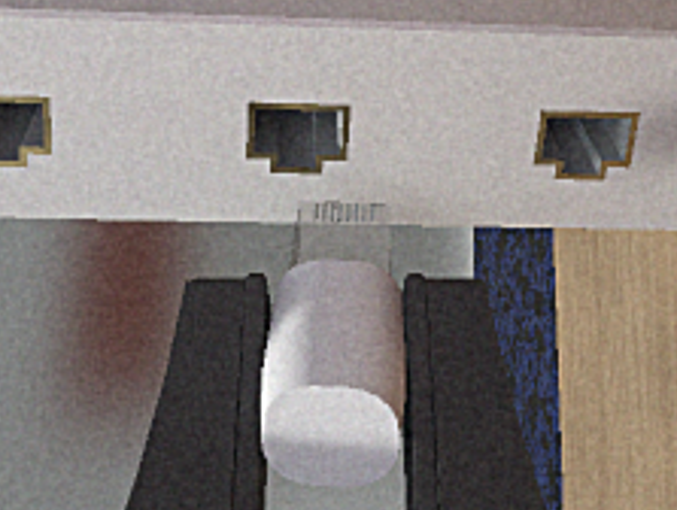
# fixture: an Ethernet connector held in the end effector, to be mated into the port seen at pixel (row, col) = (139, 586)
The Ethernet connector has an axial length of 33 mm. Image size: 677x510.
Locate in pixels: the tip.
(345, 224)
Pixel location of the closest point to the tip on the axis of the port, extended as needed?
(611, 188)
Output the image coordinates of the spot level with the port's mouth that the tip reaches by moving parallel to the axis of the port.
(340, 172)
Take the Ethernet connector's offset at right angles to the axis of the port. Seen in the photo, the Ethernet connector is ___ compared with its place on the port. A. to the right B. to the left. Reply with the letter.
B
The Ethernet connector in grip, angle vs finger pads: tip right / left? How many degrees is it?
Right, 3 deg
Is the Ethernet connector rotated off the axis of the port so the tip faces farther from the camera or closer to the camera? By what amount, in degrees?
Farther, 4 deg
